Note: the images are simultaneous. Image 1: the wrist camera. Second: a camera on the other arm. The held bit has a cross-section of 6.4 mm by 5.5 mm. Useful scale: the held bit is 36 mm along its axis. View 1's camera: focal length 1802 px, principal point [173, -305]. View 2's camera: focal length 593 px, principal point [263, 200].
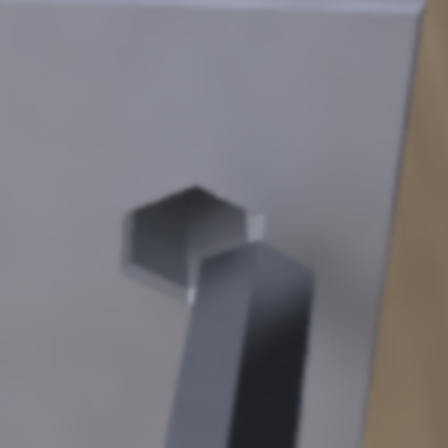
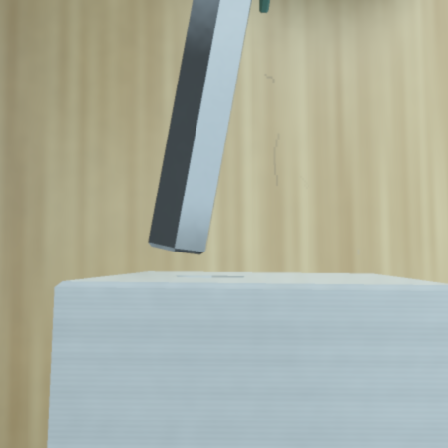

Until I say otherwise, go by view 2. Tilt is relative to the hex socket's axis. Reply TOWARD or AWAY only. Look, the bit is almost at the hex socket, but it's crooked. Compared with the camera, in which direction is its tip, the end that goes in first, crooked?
AWAY

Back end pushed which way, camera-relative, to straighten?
Away from the camera.

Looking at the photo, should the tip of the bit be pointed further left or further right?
It should be pointed further right.

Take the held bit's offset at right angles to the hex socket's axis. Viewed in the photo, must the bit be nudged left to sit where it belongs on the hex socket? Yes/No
No

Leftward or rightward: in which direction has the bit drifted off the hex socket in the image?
Leftward
